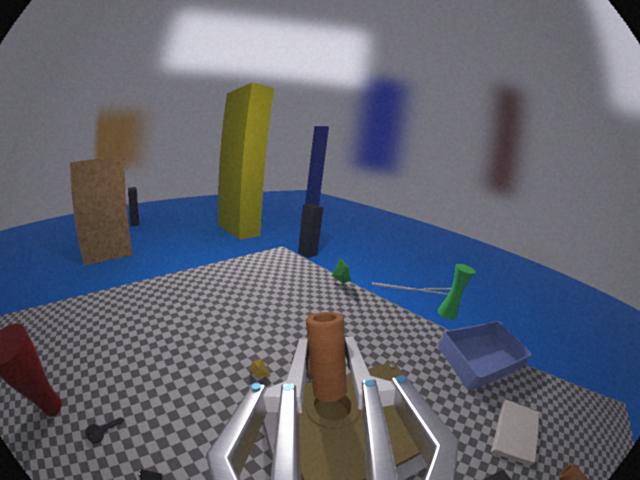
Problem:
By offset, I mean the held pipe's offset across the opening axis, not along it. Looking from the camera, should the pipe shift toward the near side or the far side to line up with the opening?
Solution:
Near side
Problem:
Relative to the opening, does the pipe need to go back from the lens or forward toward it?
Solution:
Forward toward the lens, 3.5 mm.
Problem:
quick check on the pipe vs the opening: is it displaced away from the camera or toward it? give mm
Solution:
away from the camera, 3.5 mm
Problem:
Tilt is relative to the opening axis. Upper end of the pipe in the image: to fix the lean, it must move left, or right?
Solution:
right
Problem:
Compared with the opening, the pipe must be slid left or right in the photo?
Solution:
Right
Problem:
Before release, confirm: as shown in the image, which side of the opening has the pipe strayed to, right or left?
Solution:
Left
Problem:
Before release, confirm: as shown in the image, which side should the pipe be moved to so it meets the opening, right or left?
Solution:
Right
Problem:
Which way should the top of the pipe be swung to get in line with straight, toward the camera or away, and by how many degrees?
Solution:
Toward the camera, 15°
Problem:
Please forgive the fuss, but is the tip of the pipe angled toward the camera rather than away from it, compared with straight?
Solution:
Yes
